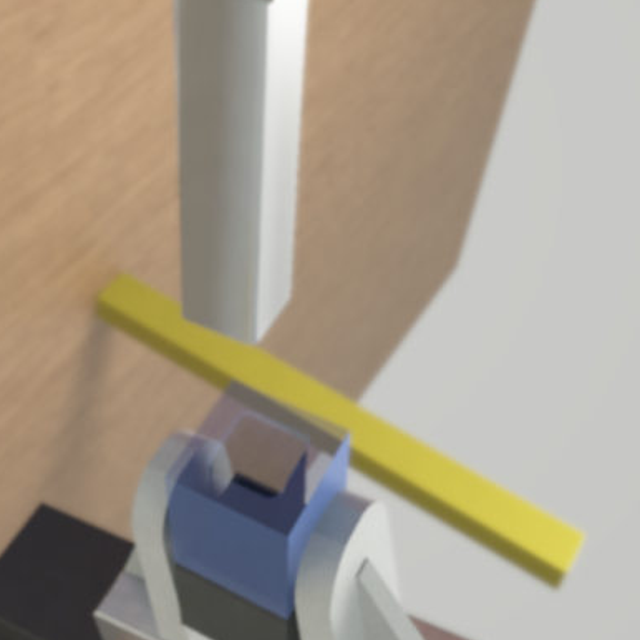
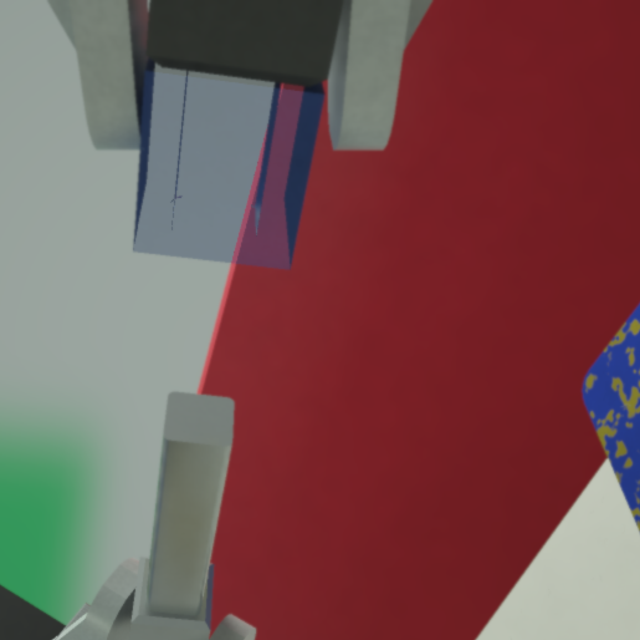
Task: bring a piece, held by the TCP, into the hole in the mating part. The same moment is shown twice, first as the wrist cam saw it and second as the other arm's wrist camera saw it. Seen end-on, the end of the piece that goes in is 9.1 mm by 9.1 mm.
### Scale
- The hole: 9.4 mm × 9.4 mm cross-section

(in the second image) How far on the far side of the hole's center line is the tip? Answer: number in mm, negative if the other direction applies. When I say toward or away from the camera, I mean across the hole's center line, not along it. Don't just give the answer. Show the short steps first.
The second image: tip at (199, 418), hole at (214, 222)
The first image: tip at (236, 304), hole at (258, 453)
Let g be the gap along the axis, d the offset away from the second image's camera, and s the offset to the right in the second image
s ≈ 1.4 mm
In the second image it looks 25.7 mm out along the axis: 0.88 g - 0.48 d = 25.7
In the first image it looks 15.3 mm out along the axis: 0.57 g + 0.73 d + 0.37 s = 15.3
Solving: g = 28.2 mm, d = -1.8 mm
Answer: -1.8
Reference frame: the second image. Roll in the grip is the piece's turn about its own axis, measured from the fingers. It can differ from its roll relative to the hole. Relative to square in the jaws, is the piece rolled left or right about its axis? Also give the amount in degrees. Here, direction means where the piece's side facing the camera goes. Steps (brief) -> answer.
Across its tip, its midline runs from (165, 414) to (233, 422)
Square in the fingers, that would run from (170, 403) to (228, 433)
So it's rolled about 28° right
Answer: 28 degrees right
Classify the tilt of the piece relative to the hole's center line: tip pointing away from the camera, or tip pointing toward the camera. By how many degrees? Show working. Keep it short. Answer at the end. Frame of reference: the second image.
Tip at (199, 418)
50 mm back along its center line: (169, 620)
If it were straight, that would be at (168, 639)
The difference has a component of 18.2 px away from the camera
At about 5.09 px/mm, that's 18.2 / 5.09 = 3.6 mm
Its back end leans asin(3.6 / 50) = 4° that way, so its tip points toward the camera
Answer: 4 degrees toward
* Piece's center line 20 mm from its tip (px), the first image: (238, 154)
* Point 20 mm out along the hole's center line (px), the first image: (256, 347)
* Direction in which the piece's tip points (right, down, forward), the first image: [-0.01, 0.79, 0.61]
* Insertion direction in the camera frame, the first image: [0.03, 0.75, 0.66]
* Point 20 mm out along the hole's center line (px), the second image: (196, 359)
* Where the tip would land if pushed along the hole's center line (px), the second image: (225, 232)
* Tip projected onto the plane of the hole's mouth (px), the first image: (241, 460)
